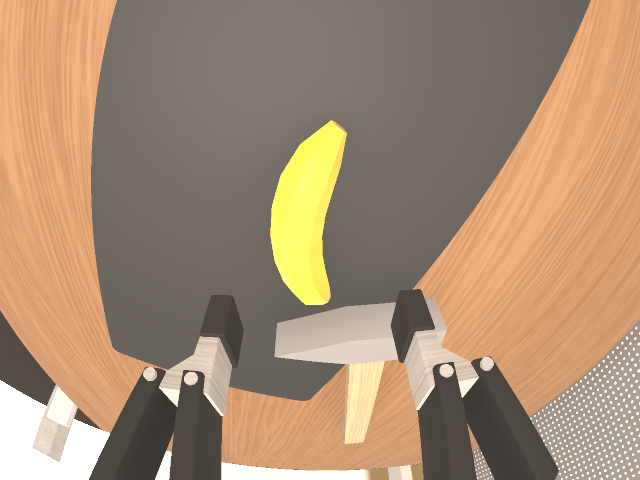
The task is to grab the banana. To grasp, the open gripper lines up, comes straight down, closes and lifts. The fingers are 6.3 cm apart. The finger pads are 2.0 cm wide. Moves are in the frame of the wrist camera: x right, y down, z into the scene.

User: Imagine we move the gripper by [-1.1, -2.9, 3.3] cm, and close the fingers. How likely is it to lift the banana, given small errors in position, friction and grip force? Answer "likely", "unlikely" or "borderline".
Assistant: borderline

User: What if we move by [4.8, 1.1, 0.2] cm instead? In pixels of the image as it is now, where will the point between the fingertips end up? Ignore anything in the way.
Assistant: [428, 332]

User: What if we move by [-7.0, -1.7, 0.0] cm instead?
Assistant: [157, 267]
